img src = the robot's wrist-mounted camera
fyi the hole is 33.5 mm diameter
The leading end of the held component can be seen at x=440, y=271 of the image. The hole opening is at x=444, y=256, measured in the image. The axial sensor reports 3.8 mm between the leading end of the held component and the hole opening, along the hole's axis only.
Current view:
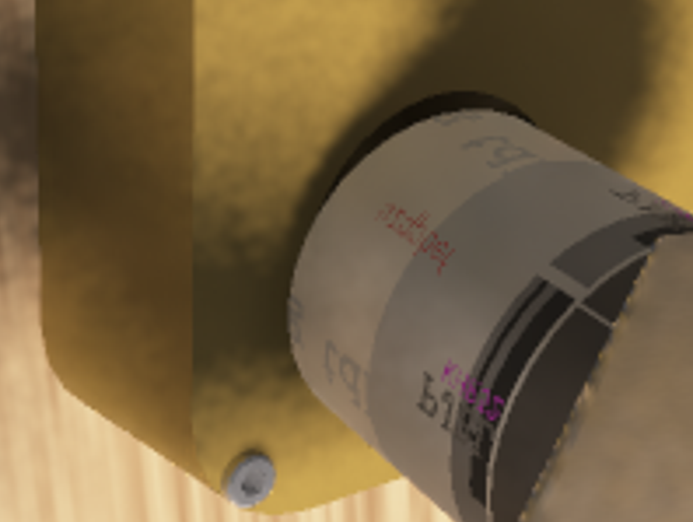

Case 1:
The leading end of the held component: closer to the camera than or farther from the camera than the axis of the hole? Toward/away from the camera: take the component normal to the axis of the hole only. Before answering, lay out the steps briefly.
Tip at x=440, y=271, hole at x=444, y=256
Gap along the axis ≈ 3.8 mm
Pushed straight in, it lands at x=416, y=261
Its miss has a component of 24.6 px closer to the camera
Scale that way ≈ 7.46 px/mm
Offset = 24.6 / 7.46 = 3.3 mm
=> closer
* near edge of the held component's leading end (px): x=312, y=219
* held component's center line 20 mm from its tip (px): x=569, y=363
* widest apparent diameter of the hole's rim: 338 px
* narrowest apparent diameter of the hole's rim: 245 px
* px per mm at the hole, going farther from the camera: 7.3
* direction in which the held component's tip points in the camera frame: [-0.64, -0.35, 0.69]
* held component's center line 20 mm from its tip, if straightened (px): x=587, y=332
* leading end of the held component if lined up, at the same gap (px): x=469, y=266
